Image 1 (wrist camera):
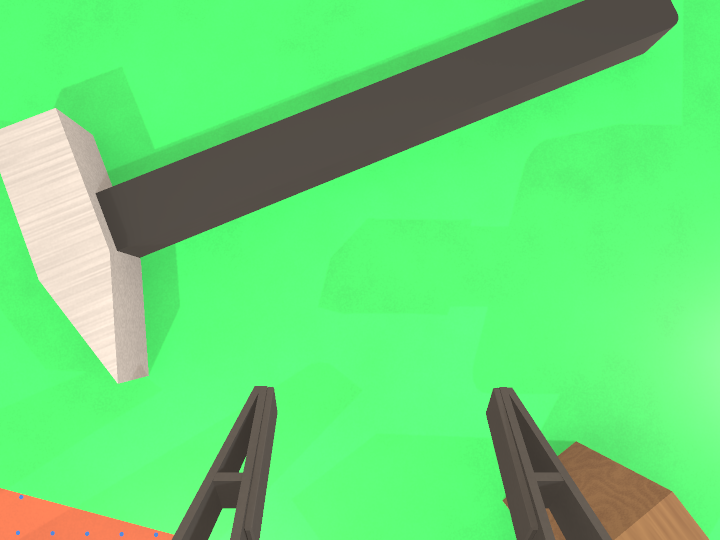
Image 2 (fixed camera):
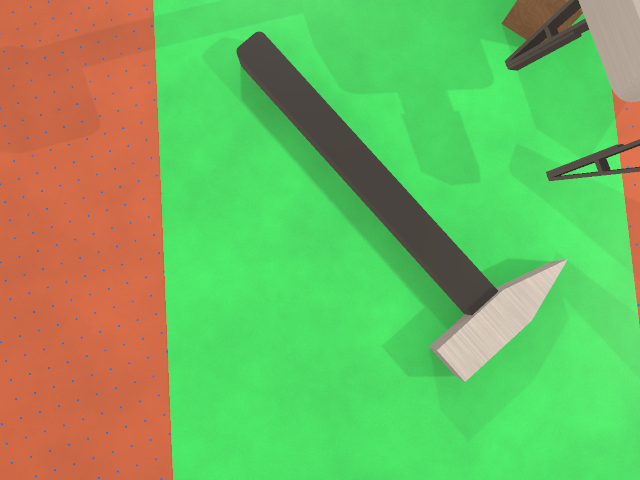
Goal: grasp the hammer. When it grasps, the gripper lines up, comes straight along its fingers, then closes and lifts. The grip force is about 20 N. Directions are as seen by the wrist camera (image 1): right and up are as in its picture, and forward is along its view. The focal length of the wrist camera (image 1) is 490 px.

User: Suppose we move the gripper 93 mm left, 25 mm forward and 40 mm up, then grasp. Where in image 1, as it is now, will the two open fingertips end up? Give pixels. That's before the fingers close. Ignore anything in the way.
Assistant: (19, 265) and (202, 267)

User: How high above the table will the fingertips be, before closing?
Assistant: 12 mm

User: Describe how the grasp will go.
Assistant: It's held firmly, and lifts cleanly.
